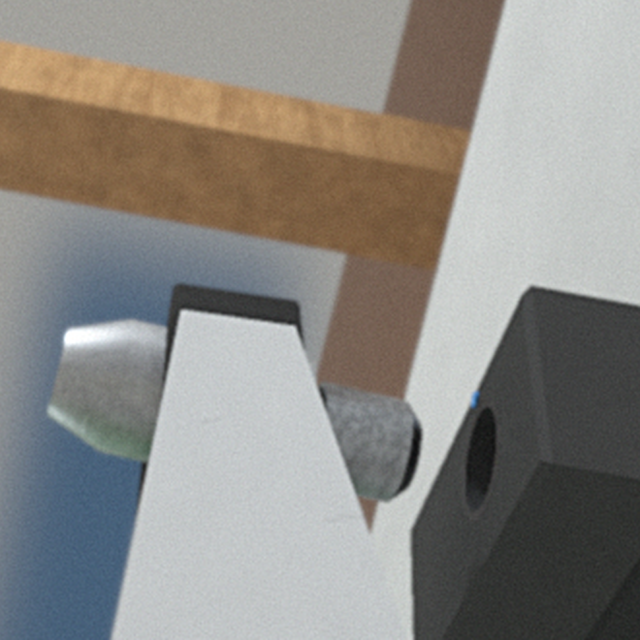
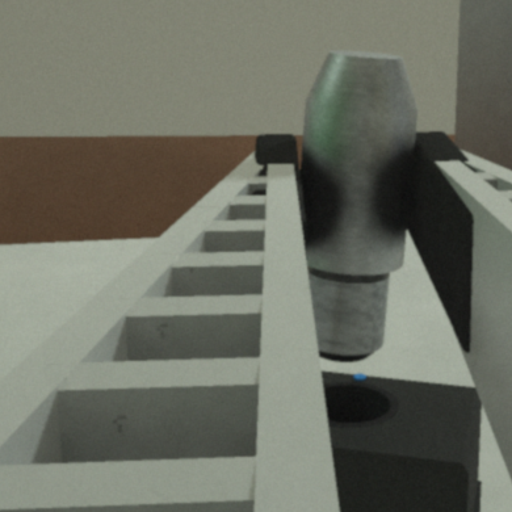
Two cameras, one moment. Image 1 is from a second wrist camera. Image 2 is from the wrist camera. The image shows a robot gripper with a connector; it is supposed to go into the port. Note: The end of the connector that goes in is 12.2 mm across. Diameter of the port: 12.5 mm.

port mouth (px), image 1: (480, 458)
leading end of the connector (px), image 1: (410, 455)
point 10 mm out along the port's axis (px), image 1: (399, 444)
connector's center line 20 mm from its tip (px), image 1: (249, 416)
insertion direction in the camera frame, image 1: [0.98, 0.18, 0.05]
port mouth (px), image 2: (348, 403)
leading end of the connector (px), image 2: (340, 350)
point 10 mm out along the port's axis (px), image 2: (349, 339)
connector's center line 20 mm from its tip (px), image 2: (352, 217)
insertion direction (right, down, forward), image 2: [-0.02, 0.99, 0.17]
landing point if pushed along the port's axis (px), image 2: (339, 403)
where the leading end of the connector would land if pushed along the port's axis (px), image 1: (478, 467)

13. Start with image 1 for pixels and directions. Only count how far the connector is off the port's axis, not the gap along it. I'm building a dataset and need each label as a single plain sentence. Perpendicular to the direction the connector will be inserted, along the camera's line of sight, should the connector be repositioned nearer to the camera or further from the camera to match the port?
It should be repositioned nearer to the camera.

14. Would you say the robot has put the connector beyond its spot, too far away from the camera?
Yes

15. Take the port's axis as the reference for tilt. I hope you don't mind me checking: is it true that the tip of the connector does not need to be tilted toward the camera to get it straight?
No

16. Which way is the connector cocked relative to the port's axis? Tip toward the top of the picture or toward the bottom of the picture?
down
